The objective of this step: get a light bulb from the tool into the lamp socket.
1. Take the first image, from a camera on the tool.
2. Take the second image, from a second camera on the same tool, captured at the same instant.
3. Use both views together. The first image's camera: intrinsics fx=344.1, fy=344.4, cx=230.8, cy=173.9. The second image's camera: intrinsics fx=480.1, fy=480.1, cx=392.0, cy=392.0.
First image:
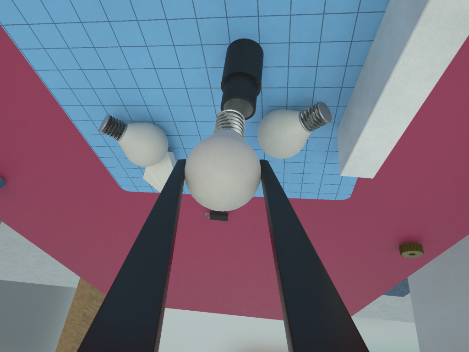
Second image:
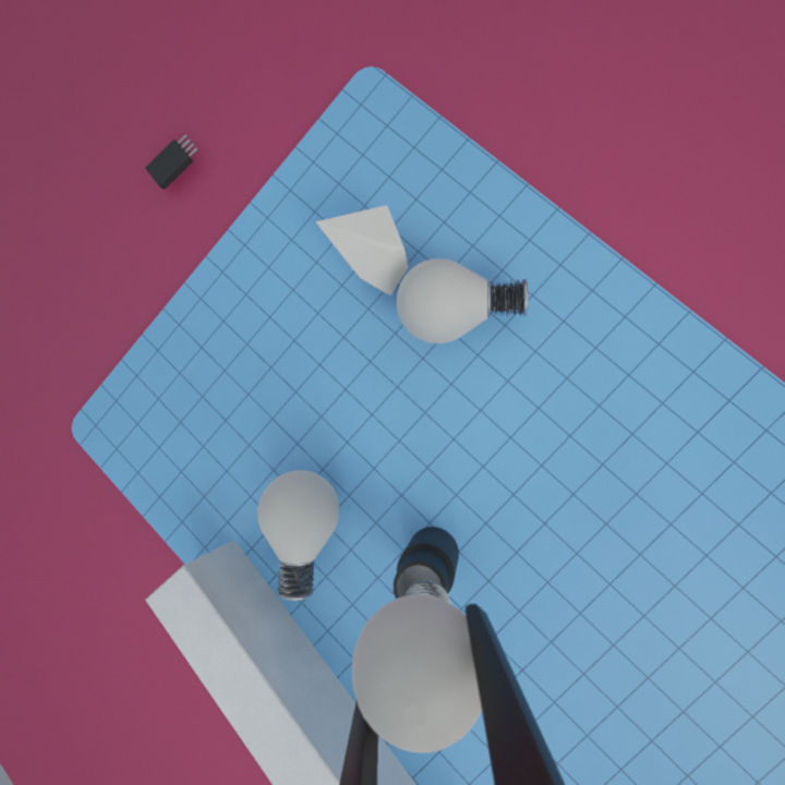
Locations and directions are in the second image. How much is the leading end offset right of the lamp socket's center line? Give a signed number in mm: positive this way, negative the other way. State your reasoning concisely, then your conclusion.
Leading end at x=427, y=602, lamp socket at x=419, y=588
Gap along the axis ≈ 11.6 mm
Pushed straight in, it lands at x=430, y=590
Its miss has a component of 11.6 px right
Scale that way ≈ 2.65 px/mm
Offset = 11.6 / 2.65 = 4.4 mm
Answer: 4.4

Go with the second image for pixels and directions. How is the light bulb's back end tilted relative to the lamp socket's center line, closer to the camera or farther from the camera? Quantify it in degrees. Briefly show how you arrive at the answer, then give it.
If it were straight, the light bulb would be seen about 22° from end-on
It's seen about 26° from end-on
Its back end leans 26 - 22 = 4° farther from the camera, so its leading end points closer to the camera
Answer: farther, 4°

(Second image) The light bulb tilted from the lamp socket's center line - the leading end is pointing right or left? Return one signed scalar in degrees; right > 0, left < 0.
-5

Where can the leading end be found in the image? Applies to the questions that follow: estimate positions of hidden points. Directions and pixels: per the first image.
x=231, y=119

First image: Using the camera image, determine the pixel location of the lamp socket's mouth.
x=238, y=109

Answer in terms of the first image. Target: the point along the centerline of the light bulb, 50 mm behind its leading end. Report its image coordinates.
x=220, y=190

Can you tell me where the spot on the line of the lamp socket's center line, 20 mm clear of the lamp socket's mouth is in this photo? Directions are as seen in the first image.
x=234, y=135

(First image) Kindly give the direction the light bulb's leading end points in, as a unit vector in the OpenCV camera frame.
[0.10, -0.78, 0.62]

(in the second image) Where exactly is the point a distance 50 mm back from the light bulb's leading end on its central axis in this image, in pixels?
x=417, y=693

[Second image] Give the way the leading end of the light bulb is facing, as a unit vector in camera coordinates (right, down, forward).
[0.12, -0.04, 0.99]

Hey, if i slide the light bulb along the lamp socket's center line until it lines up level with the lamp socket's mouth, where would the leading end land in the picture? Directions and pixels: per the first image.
x=233, y=104
